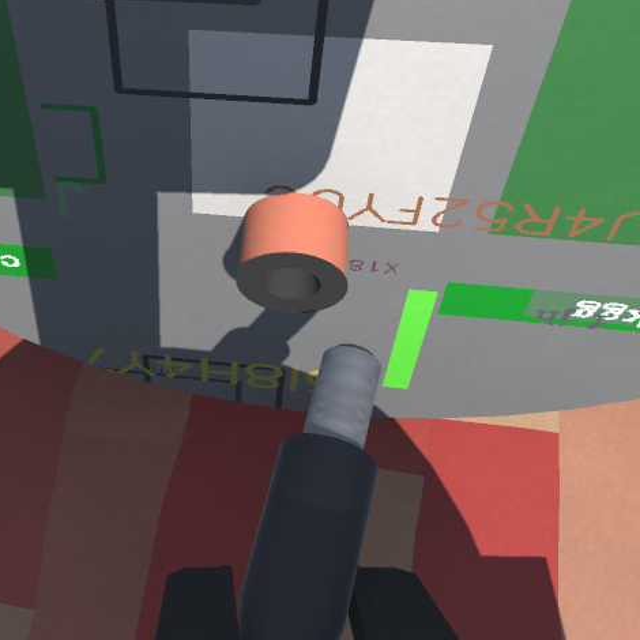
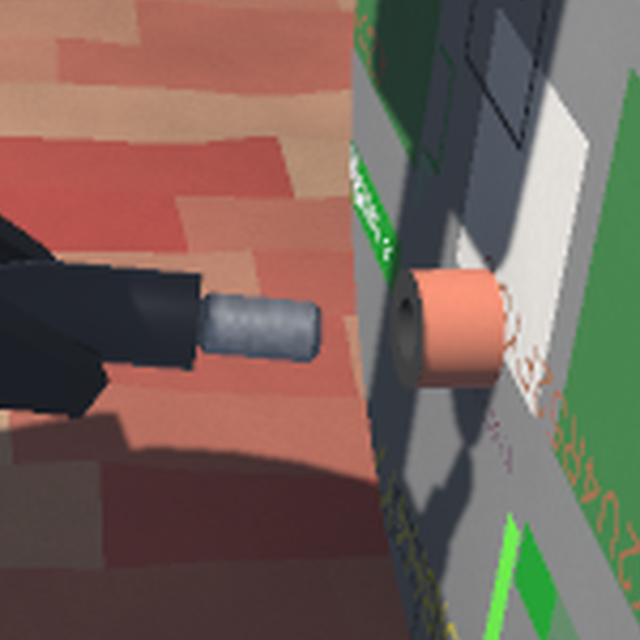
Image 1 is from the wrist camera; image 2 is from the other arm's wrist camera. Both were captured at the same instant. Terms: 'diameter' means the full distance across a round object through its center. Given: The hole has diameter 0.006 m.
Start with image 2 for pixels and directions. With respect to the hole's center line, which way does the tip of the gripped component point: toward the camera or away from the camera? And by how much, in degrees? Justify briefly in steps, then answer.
If it were straight, the gripped component would be seen about 77° from end-on
It's seen about 85° from end-on
Its rear end leans 85 - 77 = 8° away from the camera, so its tip points toward the camera
=> Toward, 8°
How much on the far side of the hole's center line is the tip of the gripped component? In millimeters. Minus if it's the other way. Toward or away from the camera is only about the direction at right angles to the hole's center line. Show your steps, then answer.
Image 2: tip at (320, 333), hole at (407, 329)
Image 1: tip at (353, 354), hole at (291, 283)
Let g be the gap along the axis, d the offset away from image 2's camera, and s the offset downward in image 2
s ≈ 0.2 mm
In image 2 it looks 7.7 mm out along the axis: 0.96 g + 0.27 d = 7.7
In image 1 it looks 6.3 mm across the axis (right is positive): -0.84 d + 0.55 s = 6.3
Solving: g = 10.1 mm, d = -7.4 mm
=> -7.4
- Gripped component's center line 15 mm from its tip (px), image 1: (318, 498)
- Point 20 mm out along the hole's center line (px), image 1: (278, 462)
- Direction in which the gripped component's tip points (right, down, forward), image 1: [0.33, -0.78, 0.53]
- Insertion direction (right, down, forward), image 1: [0.16, -0.81, 0.56]
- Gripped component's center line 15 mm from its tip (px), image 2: (152, 318)
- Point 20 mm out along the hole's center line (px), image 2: (195, 333)
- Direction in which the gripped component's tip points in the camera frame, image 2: [1.00, 0.09, -0.03]
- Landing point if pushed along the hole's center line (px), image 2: (429, 331)
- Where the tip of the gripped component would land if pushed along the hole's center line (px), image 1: (356, 267)
